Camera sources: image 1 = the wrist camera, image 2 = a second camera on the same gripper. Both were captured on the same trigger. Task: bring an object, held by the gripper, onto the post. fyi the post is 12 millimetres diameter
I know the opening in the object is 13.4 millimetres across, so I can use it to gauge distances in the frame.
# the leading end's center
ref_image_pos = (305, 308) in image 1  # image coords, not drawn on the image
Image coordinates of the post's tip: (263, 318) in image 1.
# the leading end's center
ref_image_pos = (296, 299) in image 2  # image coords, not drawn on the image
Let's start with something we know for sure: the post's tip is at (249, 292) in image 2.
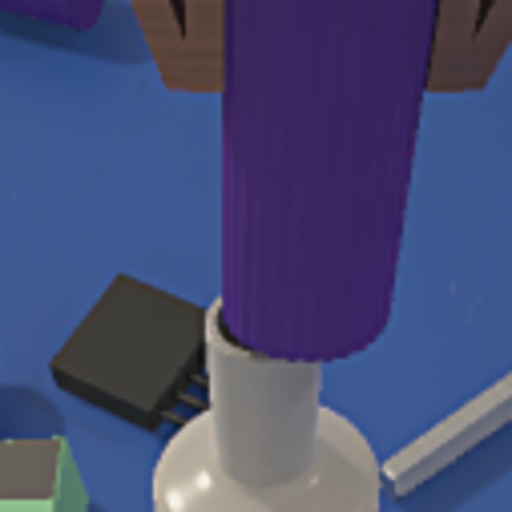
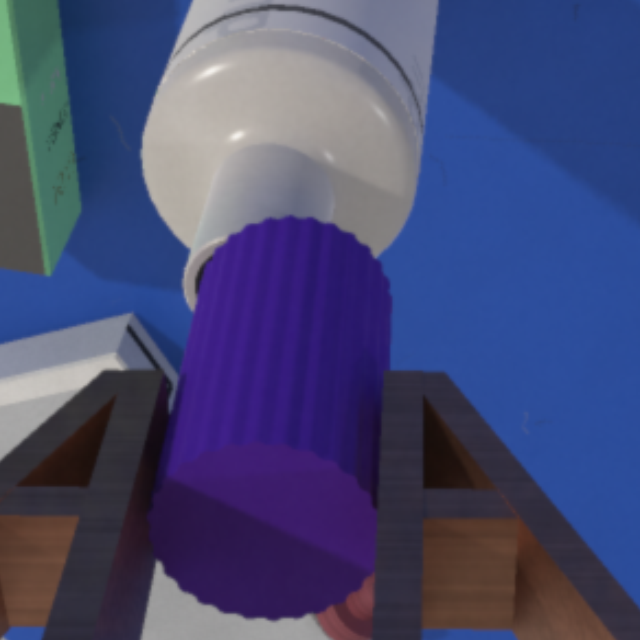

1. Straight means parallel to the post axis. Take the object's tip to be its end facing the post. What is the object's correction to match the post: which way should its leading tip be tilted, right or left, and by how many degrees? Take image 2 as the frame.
Right, 2.1 degrees
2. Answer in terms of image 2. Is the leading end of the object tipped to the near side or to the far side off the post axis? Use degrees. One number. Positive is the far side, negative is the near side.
4.2
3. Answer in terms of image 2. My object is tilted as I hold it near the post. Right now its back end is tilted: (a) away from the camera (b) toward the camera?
b
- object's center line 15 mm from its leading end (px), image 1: (319, 133)
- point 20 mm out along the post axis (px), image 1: (260, 86)
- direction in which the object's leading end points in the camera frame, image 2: [0.01, -0.59, 0.81]
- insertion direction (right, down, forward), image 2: [0.06, -0.64, 0.77]
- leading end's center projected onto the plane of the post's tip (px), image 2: (297, 294)
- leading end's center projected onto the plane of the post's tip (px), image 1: (305, 316)
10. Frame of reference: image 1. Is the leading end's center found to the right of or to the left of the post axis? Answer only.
right
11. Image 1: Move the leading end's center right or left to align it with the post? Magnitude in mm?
left, 4.3 mm
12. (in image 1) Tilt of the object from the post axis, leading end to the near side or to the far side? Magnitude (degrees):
near side, 3.7°
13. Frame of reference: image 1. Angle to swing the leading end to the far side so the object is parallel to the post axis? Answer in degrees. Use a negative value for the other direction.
3.7
